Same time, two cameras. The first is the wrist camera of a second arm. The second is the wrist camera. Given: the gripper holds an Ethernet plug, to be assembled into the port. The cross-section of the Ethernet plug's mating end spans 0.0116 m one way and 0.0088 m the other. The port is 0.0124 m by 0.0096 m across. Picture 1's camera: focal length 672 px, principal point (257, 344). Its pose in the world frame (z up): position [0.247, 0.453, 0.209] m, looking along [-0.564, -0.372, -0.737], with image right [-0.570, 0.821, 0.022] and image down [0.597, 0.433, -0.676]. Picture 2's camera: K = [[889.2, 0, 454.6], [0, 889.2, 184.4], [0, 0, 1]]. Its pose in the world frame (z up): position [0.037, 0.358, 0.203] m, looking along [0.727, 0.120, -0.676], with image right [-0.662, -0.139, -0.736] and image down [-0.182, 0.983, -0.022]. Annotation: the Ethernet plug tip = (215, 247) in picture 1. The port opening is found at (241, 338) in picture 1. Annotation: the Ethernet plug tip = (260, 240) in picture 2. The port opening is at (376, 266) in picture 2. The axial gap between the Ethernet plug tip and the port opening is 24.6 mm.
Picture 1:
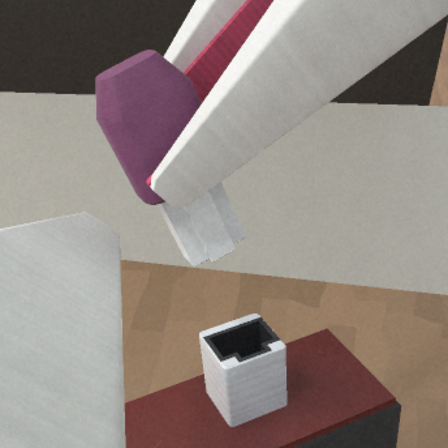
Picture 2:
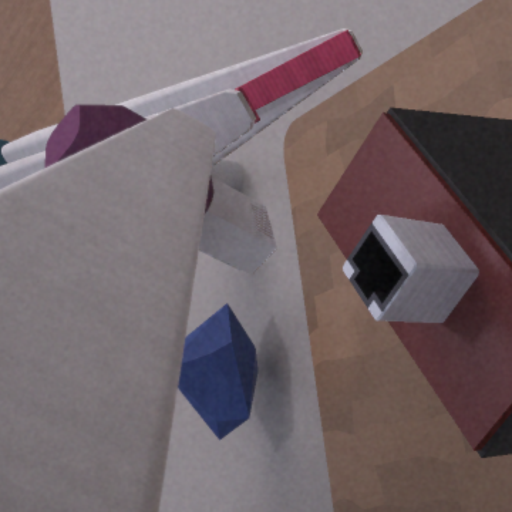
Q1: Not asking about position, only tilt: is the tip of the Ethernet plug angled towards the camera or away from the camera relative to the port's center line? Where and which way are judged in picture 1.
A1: towards

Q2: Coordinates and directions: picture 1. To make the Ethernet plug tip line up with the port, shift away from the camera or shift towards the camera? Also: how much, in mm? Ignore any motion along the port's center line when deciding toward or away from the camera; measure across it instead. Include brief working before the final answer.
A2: Picture 1: tip at (215, 247), port at (241, 338)
Picture 2: tip at (260, 240), port at (376, 266)
Let g be the gap along the axis, d the offset away from picture 1's camera, and s the offset to the right in picture 1
s ≈ -3.8 mm
In picture 1 it looks 18.0 mm out along the axis: 0.78 g + 0.63 d + 0.01 s = 18.0
In picture 2 it looks 20.1 mm out along the axis: 0.73 g - 0.6 d - 0.33 s = 20.1
Solving: g = 24.5 mm, d = -1.7 mm
So: away, 1.7 mm

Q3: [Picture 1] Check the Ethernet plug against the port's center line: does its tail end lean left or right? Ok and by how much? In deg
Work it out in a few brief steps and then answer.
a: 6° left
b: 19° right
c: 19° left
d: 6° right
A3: Tip at (215, 247)
30 mm back along its center line: (143, 101)
If it were straight, that would be at (199, 92)
The difference has a component of 57.2 px left
At about 5.95 px/mm, that's 57.2 / 5.95 = 9.6 mm
Its tail end leans asin(9.6 / 30) = 19° that way, so its tip points right
So: c

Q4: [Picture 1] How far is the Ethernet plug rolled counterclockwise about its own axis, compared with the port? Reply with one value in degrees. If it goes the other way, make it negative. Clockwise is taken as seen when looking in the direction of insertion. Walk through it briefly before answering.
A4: Across its tip, its midline runs from (189, 262) to (240, 233)
Matched to the port, that would run from (189, 263) to (239, 232)
So it's rolled about 2° clockwise
So: -2

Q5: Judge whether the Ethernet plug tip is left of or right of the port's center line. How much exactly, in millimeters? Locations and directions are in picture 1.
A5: left, 3.8 mm
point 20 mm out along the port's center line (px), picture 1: (235, 261)
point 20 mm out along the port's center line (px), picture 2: (292, 258)
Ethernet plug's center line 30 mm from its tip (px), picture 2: (102, 157)
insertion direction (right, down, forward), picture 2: [0.66, 0.14, 0.74]
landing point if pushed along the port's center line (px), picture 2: (366, 252)
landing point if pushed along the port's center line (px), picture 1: (224, 344)

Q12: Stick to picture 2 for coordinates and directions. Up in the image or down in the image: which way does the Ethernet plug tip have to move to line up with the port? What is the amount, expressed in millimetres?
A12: down, 2.5 mm

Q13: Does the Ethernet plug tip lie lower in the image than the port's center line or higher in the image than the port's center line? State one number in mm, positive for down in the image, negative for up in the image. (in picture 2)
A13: -2.5
